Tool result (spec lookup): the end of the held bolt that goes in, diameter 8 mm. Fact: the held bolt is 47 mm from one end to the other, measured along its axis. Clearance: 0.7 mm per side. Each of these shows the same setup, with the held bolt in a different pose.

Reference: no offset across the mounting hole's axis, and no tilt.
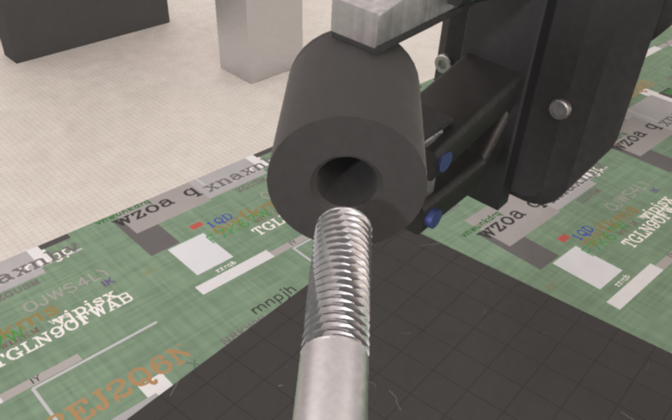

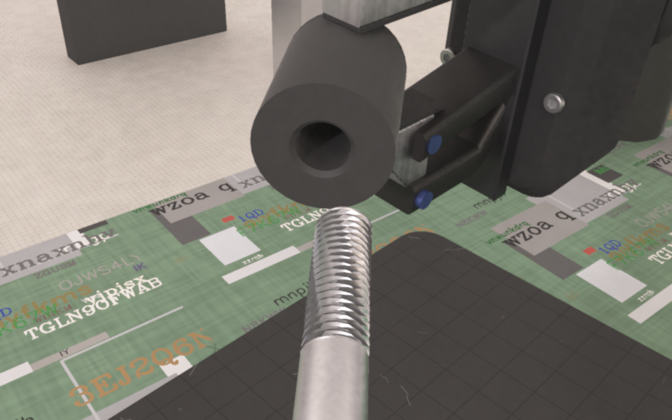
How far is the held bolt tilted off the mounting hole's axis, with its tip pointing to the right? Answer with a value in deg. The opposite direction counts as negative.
-5.0
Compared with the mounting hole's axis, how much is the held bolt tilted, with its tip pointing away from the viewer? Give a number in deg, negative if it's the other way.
-0.1
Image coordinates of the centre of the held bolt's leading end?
(343, 227)
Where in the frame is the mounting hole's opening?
(322, 149)
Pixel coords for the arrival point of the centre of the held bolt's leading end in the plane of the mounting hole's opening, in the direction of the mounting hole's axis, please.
(360, 148)
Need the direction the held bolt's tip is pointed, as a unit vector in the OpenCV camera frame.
[0.05, -0.61, 0.79]
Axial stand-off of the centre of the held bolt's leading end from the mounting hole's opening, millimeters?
20.8 mm

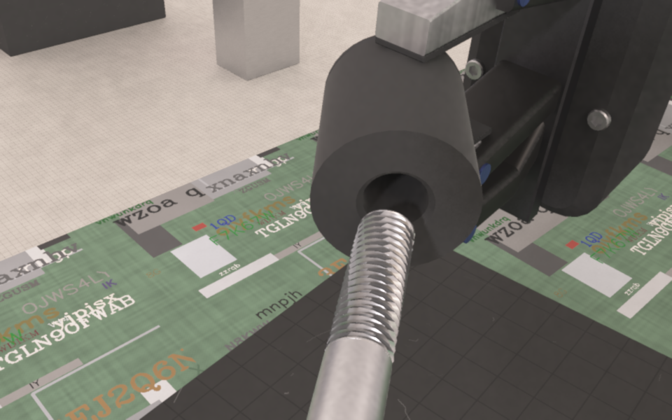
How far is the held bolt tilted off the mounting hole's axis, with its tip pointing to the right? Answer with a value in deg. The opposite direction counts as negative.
8.0
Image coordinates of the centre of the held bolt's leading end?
(386, 230)
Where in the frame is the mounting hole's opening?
(395, 204)
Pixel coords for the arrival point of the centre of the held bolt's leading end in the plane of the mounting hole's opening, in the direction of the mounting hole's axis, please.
(386, 215)
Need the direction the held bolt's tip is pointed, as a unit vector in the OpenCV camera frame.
[0.19, -0.61, 0.77]
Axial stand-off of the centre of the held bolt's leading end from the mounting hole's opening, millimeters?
3.3 mm

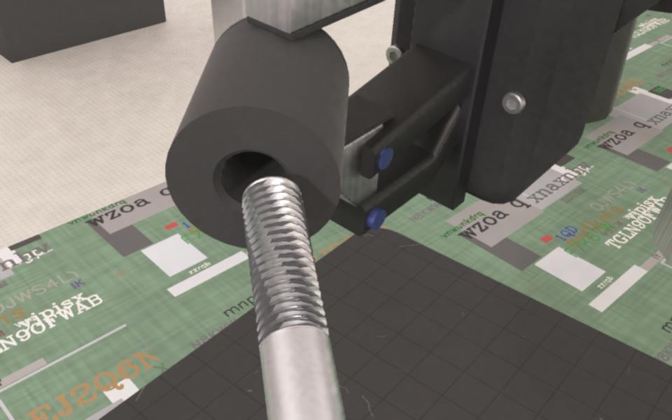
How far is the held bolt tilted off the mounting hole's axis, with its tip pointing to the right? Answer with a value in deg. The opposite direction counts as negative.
-14.8
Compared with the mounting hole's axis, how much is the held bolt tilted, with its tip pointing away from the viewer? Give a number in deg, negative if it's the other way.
-5.6
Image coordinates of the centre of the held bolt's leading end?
(271, 196)
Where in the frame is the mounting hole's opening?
(253, 183)
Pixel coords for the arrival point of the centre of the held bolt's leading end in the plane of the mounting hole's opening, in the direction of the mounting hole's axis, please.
(274, 180)
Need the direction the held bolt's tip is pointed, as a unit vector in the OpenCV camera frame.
[-0.17, -0.72, 0.67]
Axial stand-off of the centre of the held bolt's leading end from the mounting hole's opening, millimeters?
3.5 mm
